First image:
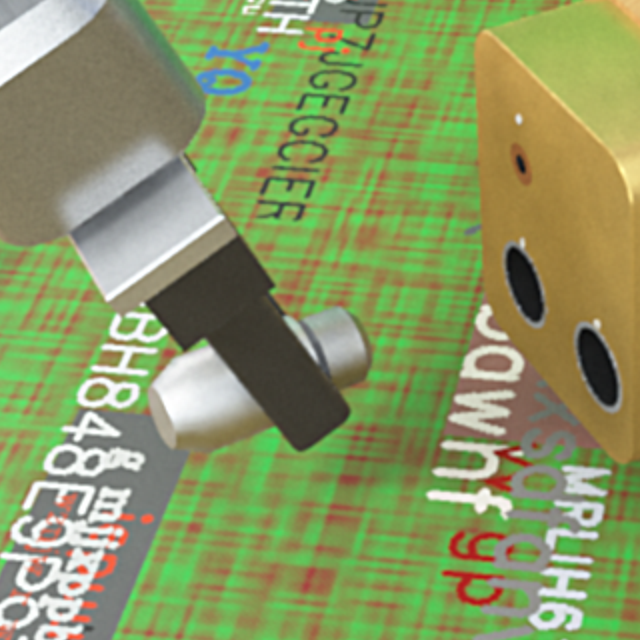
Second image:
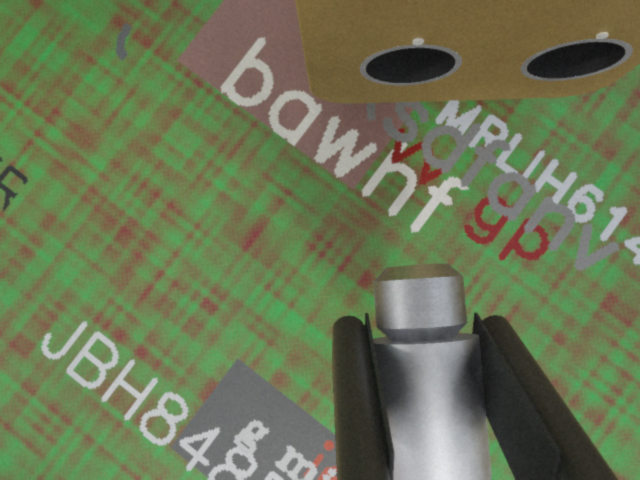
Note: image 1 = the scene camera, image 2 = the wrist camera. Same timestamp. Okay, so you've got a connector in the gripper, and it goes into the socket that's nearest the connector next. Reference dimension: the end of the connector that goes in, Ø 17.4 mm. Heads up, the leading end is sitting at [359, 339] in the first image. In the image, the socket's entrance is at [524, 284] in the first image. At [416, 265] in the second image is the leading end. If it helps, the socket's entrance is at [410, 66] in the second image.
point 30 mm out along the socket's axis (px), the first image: [403, 327]
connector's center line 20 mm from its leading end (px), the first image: [276, 372]
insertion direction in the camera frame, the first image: [0.87, -0.27, 0.41]
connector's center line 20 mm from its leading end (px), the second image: [424, 369]
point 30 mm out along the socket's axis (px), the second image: [414, 212]
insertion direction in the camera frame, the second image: [-0.02, -1.00, 0.09]
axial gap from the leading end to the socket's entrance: 41 mm
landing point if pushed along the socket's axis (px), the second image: [410, 65]
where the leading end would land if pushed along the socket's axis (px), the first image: [524, 281]
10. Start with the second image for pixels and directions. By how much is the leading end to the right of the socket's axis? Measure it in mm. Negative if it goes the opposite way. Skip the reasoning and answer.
0
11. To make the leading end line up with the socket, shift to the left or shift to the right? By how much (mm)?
0 mm
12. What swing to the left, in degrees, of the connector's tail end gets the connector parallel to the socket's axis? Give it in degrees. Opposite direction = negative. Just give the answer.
3
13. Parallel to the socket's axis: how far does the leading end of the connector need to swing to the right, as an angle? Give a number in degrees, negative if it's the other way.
3
